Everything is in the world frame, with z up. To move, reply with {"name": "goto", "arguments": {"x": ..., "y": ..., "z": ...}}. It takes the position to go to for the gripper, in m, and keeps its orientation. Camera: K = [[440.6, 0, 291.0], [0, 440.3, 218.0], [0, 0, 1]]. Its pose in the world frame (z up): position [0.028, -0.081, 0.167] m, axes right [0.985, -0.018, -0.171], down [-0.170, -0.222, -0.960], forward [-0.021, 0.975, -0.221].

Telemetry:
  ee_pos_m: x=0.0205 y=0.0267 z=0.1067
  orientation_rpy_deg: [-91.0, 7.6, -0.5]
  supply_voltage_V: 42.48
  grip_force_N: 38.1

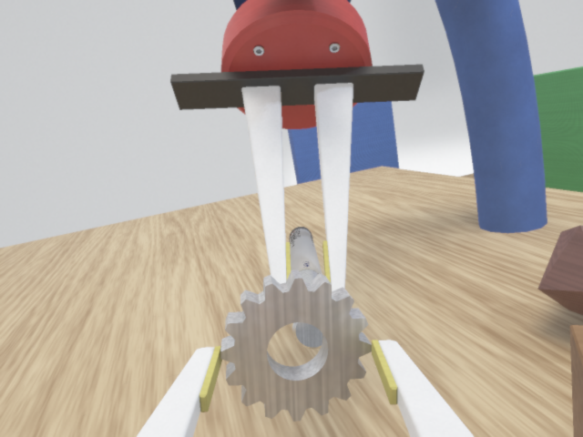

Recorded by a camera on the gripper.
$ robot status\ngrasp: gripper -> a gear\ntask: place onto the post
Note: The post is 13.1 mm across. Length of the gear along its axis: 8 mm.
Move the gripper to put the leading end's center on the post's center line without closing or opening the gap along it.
{"name": "goto", "arguments": {"x": 0.0261, "y": 0.0265, "z": 0.1029}}
